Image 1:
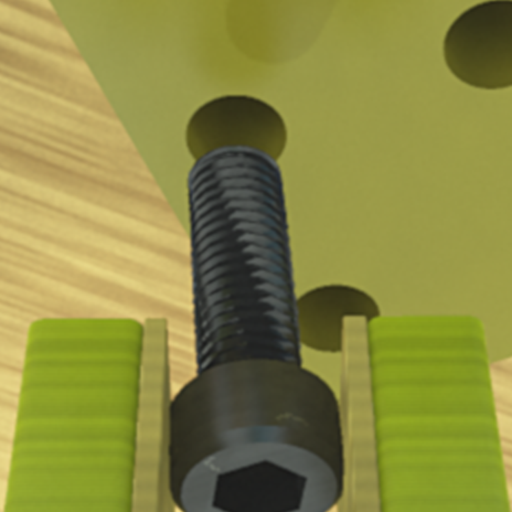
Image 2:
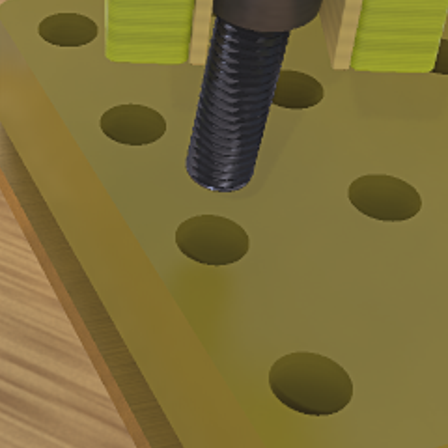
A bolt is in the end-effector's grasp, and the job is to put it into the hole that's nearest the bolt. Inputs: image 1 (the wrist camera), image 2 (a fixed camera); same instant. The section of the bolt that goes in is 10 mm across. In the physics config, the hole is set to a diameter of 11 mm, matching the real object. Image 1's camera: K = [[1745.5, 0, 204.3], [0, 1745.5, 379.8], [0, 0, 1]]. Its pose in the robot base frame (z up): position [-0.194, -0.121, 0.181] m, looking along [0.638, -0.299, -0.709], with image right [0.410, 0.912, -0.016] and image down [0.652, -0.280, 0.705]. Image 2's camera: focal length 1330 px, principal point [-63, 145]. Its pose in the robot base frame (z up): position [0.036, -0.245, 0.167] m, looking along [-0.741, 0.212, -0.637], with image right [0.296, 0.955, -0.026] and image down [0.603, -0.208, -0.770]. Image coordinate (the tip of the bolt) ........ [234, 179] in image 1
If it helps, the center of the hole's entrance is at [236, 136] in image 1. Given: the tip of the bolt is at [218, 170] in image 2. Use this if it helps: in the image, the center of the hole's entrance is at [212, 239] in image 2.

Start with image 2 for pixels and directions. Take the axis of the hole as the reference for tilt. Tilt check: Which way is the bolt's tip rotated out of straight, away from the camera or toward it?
The tip is rotated 3° away from the camera.

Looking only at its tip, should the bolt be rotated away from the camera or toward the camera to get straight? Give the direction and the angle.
Toward the camera, 3°

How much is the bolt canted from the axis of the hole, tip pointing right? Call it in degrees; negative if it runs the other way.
-4

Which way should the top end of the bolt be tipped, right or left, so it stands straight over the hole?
It should be tipped left.

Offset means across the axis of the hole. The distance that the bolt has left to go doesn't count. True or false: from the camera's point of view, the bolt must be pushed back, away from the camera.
False
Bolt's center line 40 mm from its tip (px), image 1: [258, 488]
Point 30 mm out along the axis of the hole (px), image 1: [235, 327]
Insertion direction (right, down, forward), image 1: [0.02, -0.70, 0.71]
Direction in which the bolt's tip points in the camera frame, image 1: [-0.04, -0.75, 0.66]
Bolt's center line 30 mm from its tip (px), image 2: [257, 5]
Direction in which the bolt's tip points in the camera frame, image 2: [-0.02, 0.72, 0.69]
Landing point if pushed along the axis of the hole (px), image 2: [210, 226]
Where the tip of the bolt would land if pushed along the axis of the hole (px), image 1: [235, 113]

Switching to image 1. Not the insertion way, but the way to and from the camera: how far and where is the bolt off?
3 mm too close to the camera

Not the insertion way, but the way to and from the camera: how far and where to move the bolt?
3 mm farther from the camera
